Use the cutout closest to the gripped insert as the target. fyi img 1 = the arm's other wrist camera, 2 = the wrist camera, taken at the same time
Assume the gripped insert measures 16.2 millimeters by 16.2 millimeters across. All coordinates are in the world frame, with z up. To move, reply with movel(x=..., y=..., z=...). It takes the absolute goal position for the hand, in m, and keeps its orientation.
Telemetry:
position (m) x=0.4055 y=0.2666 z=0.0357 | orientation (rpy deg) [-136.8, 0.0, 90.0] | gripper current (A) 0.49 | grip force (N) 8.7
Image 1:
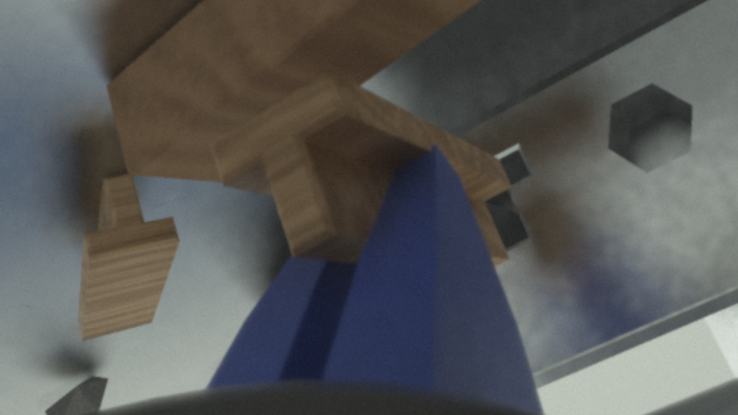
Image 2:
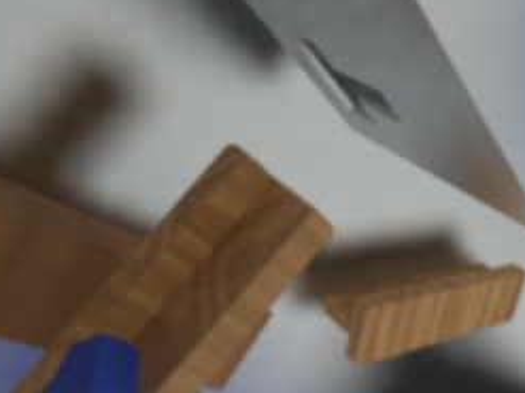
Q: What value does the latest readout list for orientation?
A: [-136.8, 0.0, 90.0]
